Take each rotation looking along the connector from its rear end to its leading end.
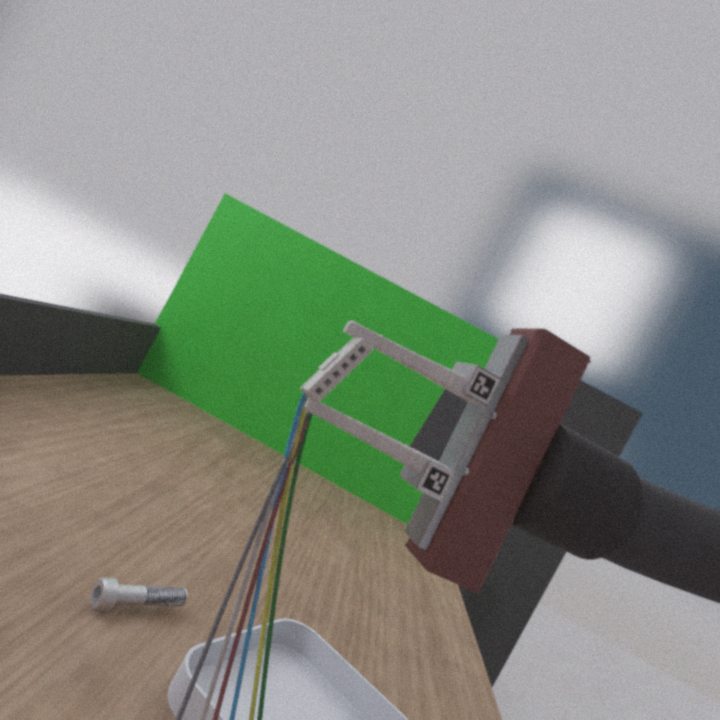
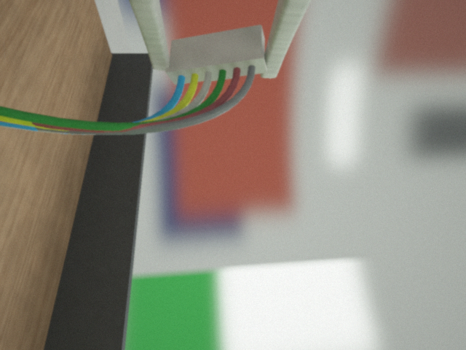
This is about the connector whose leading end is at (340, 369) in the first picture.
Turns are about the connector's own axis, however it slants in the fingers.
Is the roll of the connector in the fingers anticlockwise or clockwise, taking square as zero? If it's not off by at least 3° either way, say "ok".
anticlockwise

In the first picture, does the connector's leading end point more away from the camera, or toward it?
toward
